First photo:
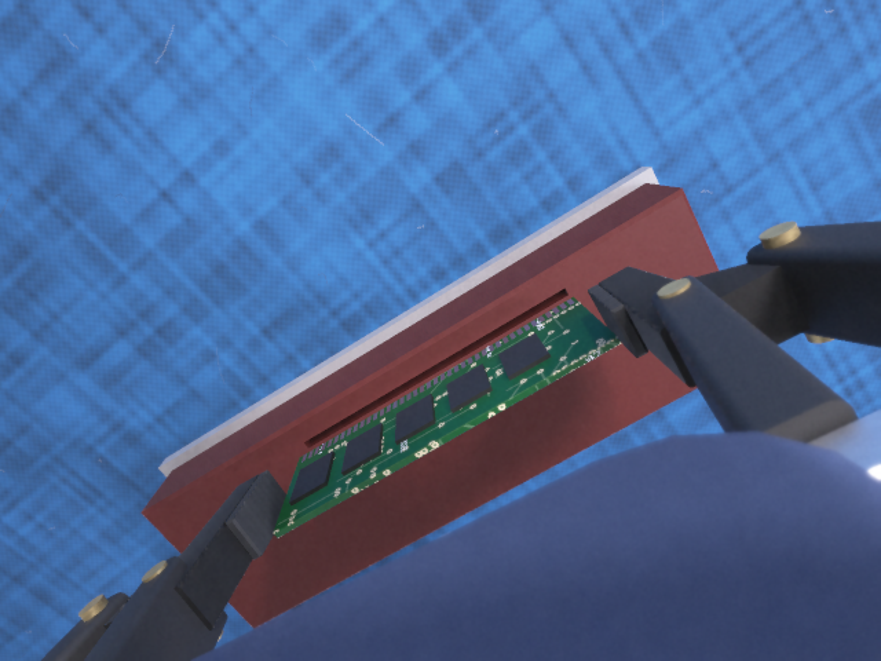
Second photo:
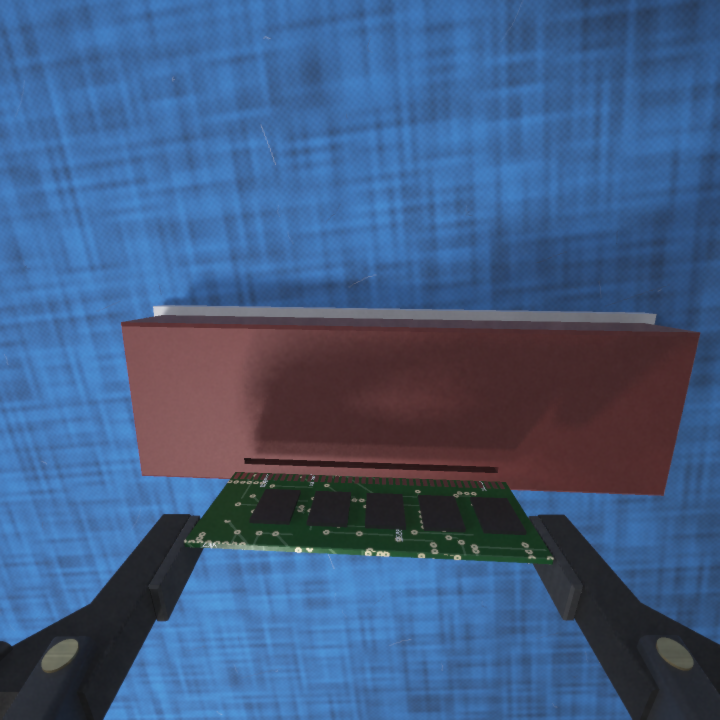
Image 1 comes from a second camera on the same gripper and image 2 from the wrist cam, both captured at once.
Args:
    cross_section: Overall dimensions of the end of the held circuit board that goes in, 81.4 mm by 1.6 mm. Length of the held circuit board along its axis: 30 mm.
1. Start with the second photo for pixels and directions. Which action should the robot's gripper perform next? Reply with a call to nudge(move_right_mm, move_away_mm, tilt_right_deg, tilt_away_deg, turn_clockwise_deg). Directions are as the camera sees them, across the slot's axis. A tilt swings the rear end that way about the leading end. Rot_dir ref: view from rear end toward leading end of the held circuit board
nudge(0.1, -0.2, 0, 0, 0)
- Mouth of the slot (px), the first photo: x=431, y=371
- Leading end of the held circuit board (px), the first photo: x=432, y=382
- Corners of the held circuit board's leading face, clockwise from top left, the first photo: x=305, y=453, x=566, y=300, x=569, y=305, x=309, y=458
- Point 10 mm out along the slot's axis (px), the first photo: x=433, y=386
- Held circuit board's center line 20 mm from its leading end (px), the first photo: x=436, y=419
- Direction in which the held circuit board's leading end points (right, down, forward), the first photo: [-0.04, -0.32, 0.95]
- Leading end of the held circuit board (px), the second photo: x=368, y=478
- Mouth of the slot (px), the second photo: x=369, y=465
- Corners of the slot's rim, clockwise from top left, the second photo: x=248, y=458, x=494, y=466, x=493, y=473, x=248, y=464
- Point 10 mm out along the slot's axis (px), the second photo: x=368, y=482
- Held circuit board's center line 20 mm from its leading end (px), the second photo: x=365, y=522
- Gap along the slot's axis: 8 mm
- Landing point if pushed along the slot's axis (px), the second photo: x=368, y=465
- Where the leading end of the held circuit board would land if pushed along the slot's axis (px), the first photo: x=431, y=370
